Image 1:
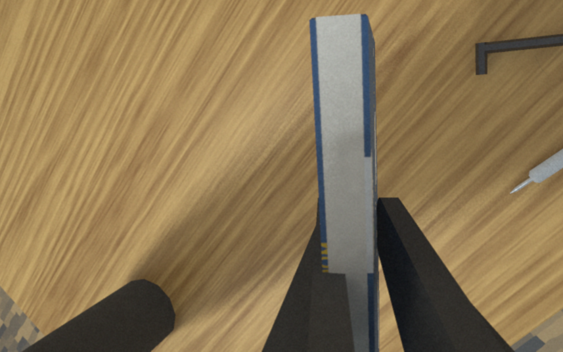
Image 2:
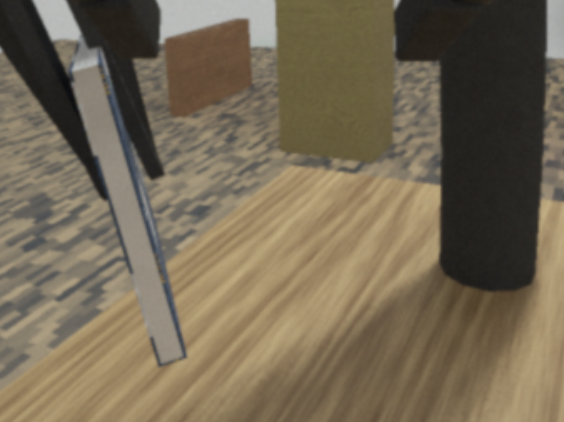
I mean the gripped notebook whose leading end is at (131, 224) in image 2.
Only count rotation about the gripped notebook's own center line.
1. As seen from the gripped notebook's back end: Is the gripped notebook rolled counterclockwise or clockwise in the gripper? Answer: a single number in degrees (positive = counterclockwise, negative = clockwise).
+8
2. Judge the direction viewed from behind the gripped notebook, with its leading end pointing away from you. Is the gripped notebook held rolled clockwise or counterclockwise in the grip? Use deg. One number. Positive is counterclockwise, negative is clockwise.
+8
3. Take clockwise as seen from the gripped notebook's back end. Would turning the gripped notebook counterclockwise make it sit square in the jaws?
no
